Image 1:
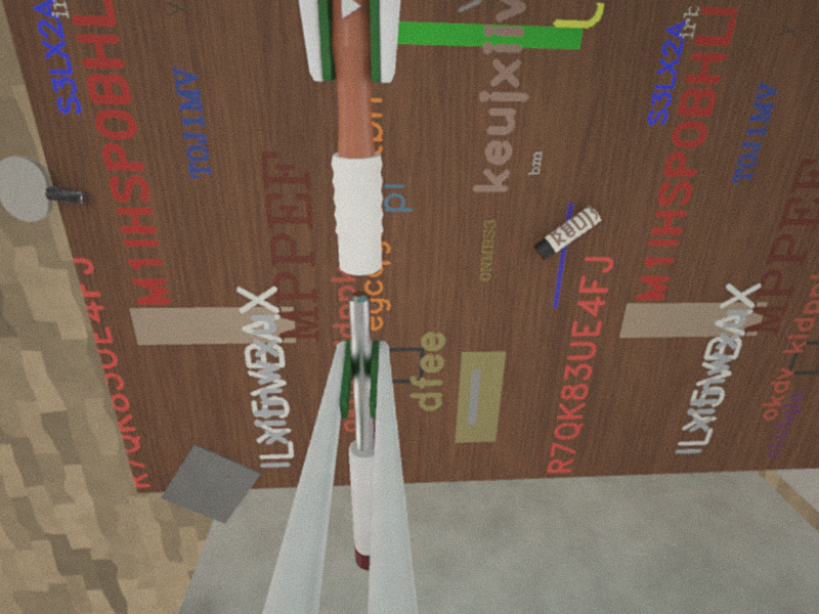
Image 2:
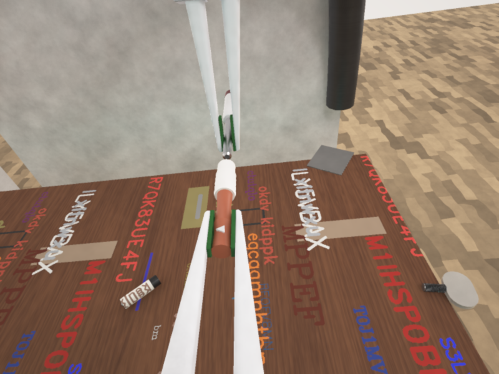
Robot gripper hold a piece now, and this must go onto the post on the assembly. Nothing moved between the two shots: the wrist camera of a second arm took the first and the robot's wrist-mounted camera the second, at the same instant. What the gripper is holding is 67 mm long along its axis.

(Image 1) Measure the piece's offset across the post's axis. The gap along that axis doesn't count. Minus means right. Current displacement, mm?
-1 mm

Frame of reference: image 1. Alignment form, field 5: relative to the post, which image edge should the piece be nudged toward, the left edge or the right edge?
Left edge

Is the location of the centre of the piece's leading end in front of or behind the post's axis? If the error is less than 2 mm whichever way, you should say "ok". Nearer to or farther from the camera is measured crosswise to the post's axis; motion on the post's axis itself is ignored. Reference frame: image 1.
Behind
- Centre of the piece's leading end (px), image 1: (360,266)
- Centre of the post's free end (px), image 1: (359,293)
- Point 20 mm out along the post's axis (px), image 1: (356,220)
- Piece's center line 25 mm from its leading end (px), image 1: (357,170)
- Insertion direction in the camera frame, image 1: [-0.02, 0.88, 0.48]
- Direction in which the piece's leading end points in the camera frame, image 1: [-0.02, 0.88, 0.48]
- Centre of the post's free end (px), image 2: (227,156)
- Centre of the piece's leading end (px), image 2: (226,166)
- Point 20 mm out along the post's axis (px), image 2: (225,175)
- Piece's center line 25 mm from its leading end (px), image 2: (225,191)
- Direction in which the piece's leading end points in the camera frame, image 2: [-0.03, -0.60, 0.80]
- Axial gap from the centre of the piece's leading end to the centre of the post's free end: 6 mm
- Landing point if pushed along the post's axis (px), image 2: (226,161)
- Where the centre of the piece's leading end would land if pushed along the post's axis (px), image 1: (361,288)
